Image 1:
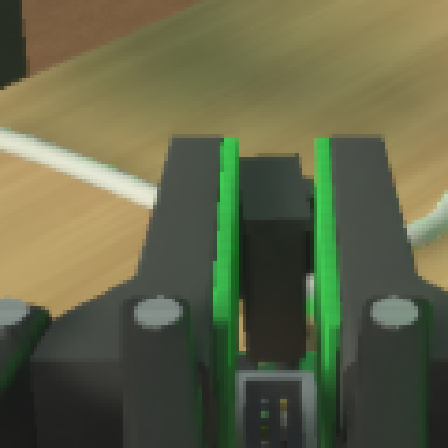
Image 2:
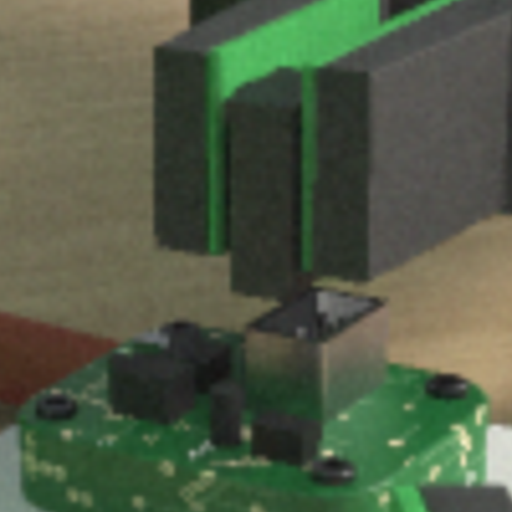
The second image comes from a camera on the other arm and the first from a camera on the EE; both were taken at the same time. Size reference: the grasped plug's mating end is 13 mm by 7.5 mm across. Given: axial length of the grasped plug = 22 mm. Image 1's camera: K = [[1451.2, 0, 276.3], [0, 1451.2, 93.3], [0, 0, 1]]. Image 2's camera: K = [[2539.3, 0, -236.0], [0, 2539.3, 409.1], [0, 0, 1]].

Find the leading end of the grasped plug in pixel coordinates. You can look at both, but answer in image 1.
(272, 331)
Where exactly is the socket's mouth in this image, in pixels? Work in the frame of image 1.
(274, 412)
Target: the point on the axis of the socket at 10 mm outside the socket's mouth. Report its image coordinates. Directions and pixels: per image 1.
(273, 349)
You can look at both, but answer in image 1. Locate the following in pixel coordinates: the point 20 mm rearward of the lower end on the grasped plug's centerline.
(272, 200)
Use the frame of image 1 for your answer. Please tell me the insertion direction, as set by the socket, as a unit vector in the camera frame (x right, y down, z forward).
[0.00, 0.88, 0.48]
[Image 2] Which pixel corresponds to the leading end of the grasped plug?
(284, 280)
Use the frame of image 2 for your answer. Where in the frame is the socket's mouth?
(316, 314)
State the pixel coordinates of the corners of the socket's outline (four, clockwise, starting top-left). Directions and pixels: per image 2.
(257, 326), (314, 290), (374, 302), (318, 338)
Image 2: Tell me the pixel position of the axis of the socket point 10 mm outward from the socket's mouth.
(317, 230)
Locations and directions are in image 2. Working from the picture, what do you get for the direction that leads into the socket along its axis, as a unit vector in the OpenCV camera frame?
[0.07, 0.92, 0.38]
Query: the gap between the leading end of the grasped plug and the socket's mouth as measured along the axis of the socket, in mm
7 mm
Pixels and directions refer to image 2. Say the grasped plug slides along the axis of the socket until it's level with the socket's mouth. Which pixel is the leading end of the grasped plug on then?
(283, 336)
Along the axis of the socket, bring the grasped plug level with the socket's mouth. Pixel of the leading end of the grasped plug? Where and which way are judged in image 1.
(272, 372)
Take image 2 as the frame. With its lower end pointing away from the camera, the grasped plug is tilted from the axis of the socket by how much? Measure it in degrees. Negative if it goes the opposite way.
0
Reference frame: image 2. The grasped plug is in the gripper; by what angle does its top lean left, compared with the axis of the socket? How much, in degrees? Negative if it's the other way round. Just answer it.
0
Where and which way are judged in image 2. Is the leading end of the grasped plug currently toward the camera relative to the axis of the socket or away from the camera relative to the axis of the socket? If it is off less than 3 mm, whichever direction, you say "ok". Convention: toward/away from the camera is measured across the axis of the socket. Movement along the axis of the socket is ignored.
toward
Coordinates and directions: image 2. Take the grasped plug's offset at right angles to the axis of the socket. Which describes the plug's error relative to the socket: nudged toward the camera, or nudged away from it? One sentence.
It's nudged toward the camera.
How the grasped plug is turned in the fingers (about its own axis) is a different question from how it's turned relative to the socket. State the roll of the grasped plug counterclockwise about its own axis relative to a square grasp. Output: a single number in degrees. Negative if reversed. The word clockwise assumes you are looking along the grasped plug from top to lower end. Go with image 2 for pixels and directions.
5
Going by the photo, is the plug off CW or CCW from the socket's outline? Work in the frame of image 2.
It's off 5° CCW.
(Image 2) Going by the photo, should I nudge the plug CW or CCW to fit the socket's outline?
Nudge it 5° CW.
